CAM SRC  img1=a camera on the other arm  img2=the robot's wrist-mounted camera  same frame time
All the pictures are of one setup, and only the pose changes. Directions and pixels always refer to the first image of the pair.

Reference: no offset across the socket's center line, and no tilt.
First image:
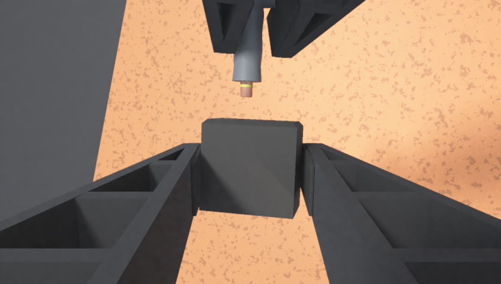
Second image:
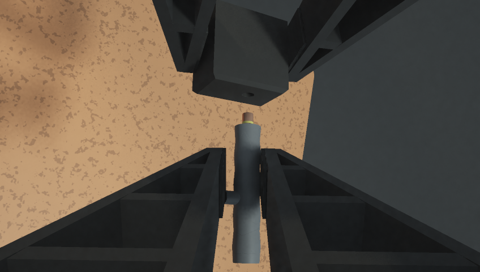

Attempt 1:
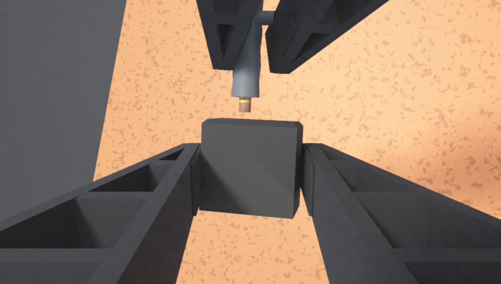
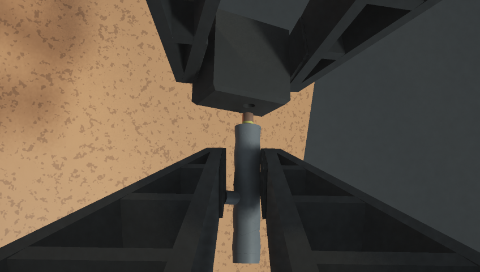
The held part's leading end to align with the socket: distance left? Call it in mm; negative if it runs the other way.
0
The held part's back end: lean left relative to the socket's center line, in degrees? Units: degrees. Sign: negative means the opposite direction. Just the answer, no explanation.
0
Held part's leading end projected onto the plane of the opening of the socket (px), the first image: (244, 119)
